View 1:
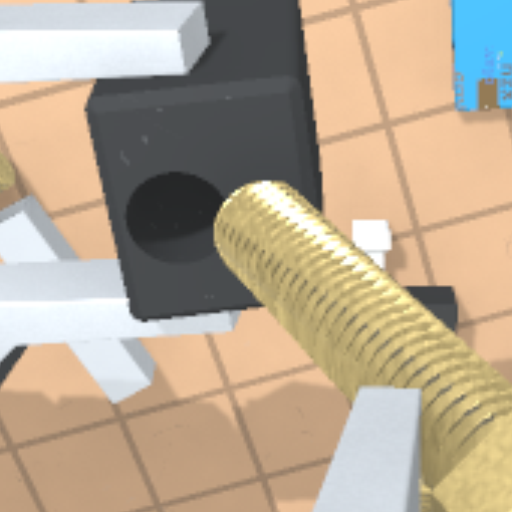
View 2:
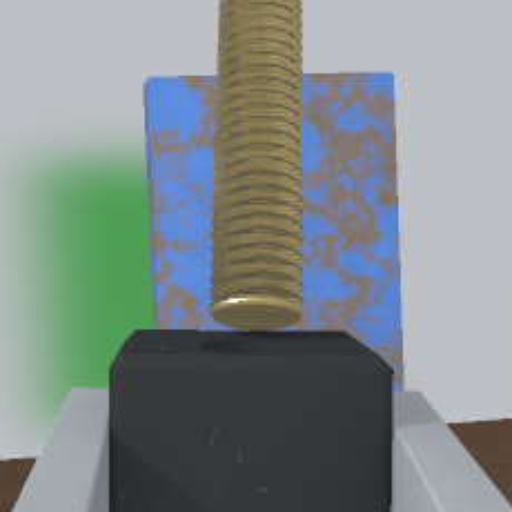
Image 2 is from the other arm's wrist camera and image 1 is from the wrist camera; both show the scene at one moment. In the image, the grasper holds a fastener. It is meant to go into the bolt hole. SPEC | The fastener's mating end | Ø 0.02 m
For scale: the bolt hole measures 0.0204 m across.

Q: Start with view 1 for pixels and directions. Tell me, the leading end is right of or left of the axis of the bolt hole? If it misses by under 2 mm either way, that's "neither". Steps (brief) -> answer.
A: Leading end at [258, 224], bolt hole at [178, 218]
Gap along the axis ≈ 3.8 mm
Pushed straight in, it lands at [259, 216]
Its miss has a component of 80.4 px right
Scale that way ≈ 5.09 px/mm
Offset = 80.4 / 5.09 = 15.8 mm
Answer: right
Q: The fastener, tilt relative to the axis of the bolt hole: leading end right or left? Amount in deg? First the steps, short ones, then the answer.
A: Leading end at [258, 224]
50 mm back along its center line: [374, 340]
If it were straight, that would be at [252, 360]
The difference has a component of 120.1 px right
At about 6.11 px/mm, that's 120.1 / 6.11 = 19.7 mm
Its tail end leans asin(19.7 / 50) = 23° that way, so its leading end points left
Answer: 23° left
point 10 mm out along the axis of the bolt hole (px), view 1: [173, 241]
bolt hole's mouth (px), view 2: [253, 346]
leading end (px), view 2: [256, 317]
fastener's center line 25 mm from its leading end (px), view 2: [257, 207]
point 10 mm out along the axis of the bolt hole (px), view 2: [254, 293]
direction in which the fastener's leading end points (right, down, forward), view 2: [-0.04, 0.93, -0.35]
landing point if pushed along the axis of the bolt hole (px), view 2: [255, 335]
